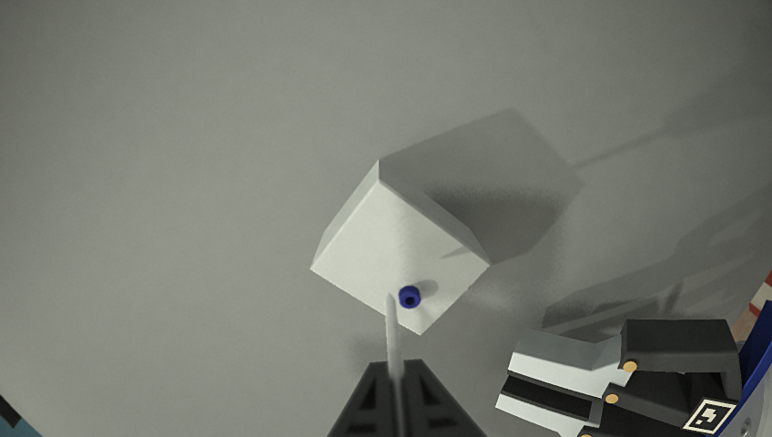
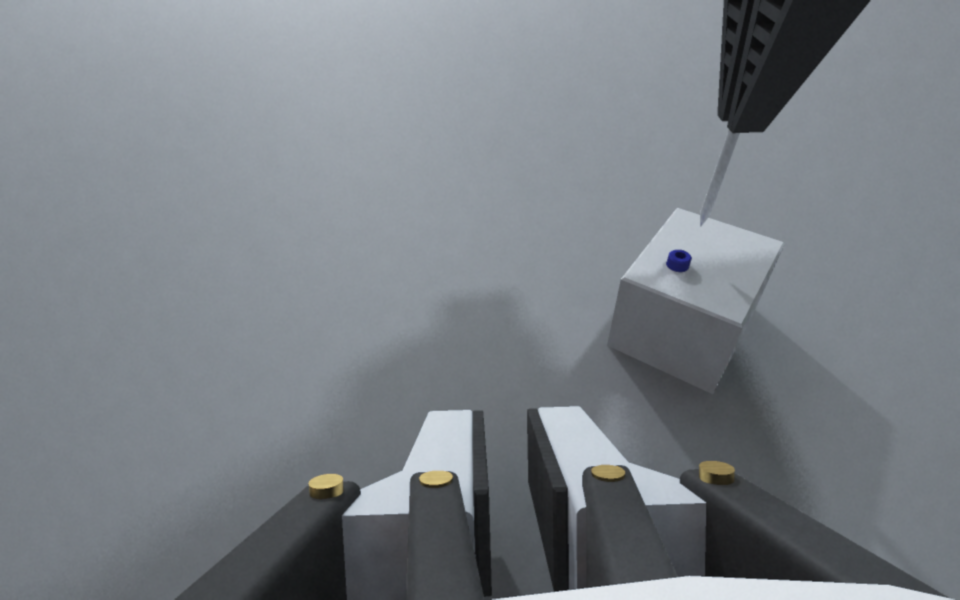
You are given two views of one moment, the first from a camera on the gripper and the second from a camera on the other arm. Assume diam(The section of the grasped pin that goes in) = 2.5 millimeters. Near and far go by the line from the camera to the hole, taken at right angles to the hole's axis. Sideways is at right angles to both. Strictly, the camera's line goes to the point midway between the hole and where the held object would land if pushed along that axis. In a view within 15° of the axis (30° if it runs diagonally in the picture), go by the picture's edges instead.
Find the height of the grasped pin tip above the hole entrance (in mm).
5 mm

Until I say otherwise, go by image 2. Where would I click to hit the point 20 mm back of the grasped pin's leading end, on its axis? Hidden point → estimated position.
[725, 154]

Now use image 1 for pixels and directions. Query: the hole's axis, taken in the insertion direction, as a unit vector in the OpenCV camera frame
[-0.02, -0.35, 0.94]

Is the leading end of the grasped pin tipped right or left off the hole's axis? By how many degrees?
left, 1.0°

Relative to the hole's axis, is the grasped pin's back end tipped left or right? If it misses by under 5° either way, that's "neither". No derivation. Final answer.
neither

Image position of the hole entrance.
[410, 301]

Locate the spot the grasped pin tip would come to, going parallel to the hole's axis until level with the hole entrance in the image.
[388, 282]

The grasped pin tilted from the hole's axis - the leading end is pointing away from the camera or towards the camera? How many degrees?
away, 1.4°

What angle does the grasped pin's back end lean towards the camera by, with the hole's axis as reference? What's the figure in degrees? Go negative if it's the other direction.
1.4

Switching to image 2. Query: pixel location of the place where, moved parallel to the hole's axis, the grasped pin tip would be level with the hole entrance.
[696, 240]

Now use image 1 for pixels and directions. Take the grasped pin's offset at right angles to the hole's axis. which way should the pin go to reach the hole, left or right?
right

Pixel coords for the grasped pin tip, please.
[389, 293]

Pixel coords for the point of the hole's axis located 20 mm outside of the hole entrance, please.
[418, 354]

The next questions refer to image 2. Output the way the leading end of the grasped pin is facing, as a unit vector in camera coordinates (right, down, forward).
[-0.01, 0.72, 0.70]

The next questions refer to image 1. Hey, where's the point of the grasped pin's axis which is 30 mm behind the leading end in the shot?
[397, 388]

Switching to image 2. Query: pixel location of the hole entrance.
[680, 255]

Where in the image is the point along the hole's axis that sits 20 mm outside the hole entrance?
[700, 185]

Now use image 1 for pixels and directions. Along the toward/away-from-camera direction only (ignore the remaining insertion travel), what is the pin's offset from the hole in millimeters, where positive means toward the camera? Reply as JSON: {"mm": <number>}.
{"mm": 6}

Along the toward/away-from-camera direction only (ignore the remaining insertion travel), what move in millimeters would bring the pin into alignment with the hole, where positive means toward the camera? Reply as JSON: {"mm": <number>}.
{"mm": -6}

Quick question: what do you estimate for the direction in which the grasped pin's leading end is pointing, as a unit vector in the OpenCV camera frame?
[-0.04, -0.33, 0.94]

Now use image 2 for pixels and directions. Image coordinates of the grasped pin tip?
[700, 226]
